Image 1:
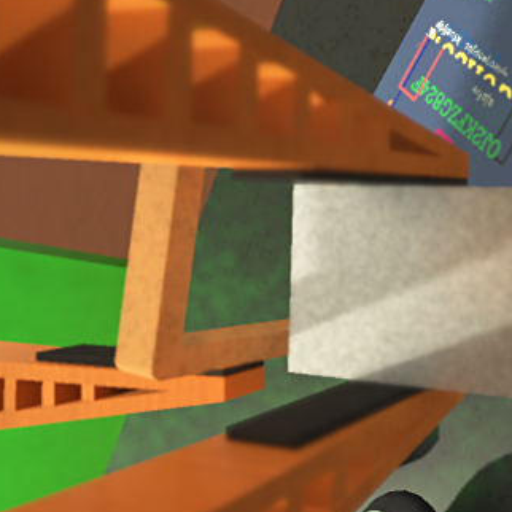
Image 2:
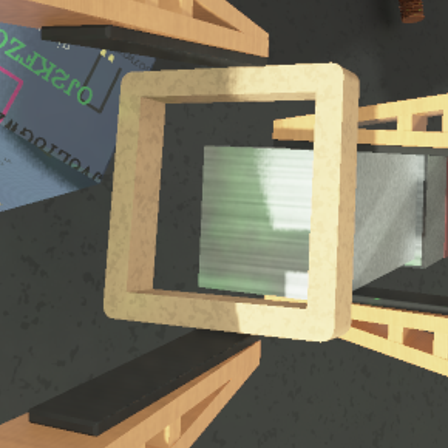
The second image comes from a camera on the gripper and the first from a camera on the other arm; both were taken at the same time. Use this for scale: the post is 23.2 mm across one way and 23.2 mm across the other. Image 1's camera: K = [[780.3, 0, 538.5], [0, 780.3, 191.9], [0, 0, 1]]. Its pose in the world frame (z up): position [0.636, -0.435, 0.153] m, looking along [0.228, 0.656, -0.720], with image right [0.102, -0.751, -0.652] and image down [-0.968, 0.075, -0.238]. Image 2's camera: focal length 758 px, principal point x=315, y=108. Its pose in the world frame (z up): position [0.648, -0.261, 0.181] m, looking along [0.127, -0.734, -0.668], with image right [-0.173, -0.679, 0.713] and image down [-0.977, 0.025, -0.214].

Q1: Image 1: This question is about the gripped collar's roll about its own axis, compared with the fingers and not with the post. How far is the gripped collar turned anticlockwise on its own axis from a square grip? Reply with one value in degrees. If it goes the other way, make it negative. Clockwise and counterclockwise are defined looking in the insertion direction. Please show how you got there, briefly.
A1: Across its leading end, its midline runs from x=257, y=362 to x=289, y=110
Square in the fingers, that would run from x=260, y=361 to x=286, y=109
So it's rolled about 2° anticlockwise
So: +2
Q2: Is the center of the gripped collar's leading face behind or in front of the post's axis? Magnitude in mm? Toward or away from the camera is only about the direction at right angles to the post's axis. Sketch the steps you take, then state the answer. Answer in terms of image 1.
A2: Image 1: leading end at x=273, y=236, post at x=345, y=271
Image 2: leading end at x=240, y=197, post at x=264, y=221
Let g be the gap along the axis, d the offset away from image 1's camera, and s the offset downward in image 1
s ≈ -4.4 mm
In image 1 it looks 10.3 mm out along the axis: 0.83 g - 0.56 d - 0.01 s = 10.3
In image 2 it looks 2.9 mm out along the axis: 0.44 g + 0.89 d + 0.14 s = 2.9
Solving: g = 11.3 mm, d = -1.6 mm
So: 1.6 mm in front
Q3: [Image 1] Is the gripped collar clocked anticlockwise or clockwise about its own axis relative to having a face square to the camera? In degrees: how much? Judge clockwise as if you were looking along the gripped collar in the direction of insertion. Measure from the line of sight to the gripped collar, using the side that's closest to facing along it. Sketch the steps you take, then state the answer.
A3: Across its leading end, its midline runs from x=257, y=362 to x=289, y=110
Square to the camera, that would run from x=247, y=363 to x=298, y=113
So it's rolled about 6° clockwise
So: 6° clockwise
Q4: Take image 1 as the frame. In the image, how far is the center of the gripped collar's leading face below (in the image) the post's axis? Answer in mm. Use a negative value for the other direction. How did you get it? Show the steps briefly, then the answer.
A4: Leading end at x=273, y=236, post at x=345, y=271
Gap along the axis ≈ 11.2 mm
Pushed straight on, it lands at x=340, y=238
Its miss has a component of 32.1 px toward the top of the picture
Scale that way ≈ 7.32 px/mm
Offset = 32.1 / 7.32 = 4.4 mm
So: -4.4
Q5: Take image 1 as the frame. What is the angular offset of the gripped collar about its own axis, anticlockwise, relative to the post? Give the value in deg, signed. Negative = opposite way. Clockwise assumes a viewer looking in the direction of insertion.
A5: +2
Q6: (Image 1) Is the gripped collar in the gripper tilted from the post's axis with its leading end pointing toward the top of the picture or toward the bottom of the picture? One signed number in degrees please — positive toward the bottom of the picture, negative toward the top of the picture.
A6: +5
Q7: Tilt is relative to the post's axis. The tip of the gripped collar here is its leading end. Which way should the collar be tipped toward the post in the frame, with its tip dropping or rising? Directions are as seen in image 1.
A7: rising
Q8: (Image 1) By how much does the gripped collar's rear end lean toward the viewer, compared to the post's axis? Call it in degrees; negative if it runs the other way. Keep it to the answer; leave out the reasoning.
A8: -1
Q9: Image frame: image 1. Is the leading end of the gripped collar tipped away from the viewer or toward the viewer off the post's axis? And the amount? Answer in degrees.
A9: 1° toward
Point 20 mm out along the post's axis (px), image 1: x=229, y=264
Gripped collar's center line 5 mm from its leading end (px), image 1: x=246, y=231
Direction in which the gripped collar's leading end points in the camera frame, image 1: [0.92, 0.11, -0.38]
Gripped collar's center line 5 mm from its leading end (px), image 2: x=222, y=195
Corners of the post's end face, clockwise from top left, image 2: x=204, y=145, x=335, y=151, x=329, y=302, x=198, y=286
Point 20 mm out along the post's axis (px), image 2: x=200, y=233
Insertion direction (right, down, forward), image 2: [0.37, 0.05, 0.93]
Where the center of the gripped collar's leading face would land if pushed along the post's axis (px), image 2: x=273, y=193
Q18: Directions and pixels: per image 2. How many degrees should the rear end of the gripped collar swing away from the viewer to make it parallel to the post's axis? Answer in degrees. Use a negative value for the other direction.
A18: -1
